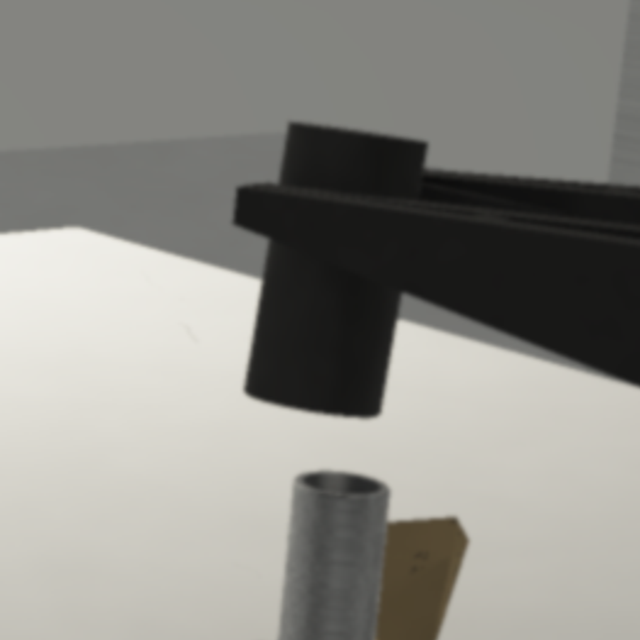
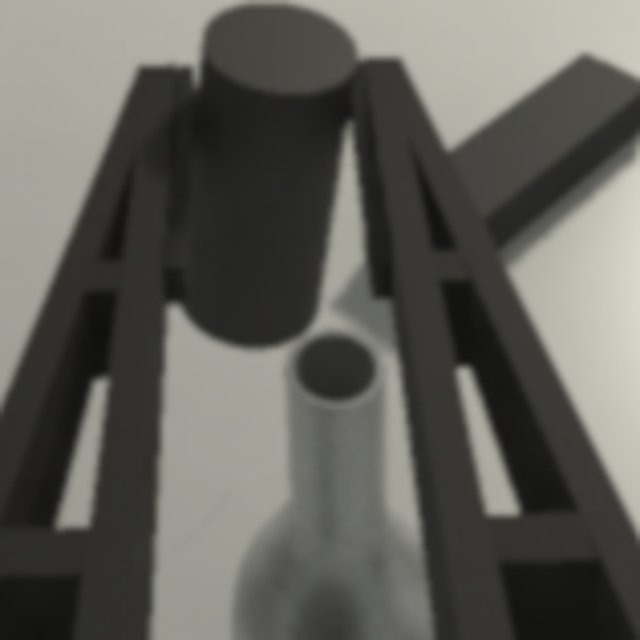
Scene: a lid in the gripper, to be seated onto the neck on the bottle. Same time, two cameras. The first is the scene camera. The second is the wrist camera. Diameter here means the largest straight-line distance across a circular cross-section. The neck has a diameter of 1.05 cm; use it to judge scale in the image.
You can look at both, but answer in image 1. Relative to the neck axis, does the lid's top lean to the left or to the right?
Right
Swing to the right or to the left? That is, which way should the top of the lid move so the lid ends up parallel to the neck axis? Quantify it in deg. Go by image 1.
Left, 4 degrees
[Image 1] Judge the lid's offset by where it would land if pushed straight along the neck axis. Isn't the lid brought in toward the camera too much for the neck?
Yes
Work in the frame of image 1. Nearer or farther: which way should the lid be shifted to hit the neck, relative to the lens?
Farther
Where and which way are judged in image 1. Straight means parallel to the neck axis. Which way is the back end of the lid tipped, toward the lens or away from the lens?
Away from the lens
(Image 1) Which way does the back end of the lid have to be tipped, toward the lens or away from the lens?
Toward the lens
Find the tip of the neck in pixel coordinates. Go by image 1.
(341, 483)
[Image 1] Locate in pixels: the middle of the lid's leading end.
(311, 404)
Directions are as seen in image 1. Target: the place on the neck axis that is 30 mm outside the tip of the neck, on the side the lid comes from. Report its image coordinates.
(369, 214)
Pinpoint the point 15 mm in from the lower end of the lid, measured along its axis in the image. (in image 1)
(335, 265)
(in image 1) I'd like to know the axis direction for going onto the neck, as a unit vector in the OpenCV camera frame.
[-0.04, 0.97, 0.23]
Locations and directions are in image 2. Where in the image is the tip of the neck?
(335, 367)
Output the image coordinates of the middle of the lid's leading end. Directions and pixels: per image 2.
(247, 293)
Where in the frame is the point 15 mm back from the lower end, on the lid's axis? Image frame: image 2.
(263, 170)
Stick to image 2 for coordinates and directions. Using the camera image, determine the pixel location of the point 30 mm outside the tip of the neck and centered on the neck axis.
(330, 124)
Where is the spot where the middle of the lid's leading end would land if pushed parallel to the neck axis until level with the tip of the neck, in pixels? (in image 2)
(251, 373)
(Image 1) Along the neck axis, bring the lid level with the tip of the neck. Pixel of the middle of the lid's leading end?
(302, 498)
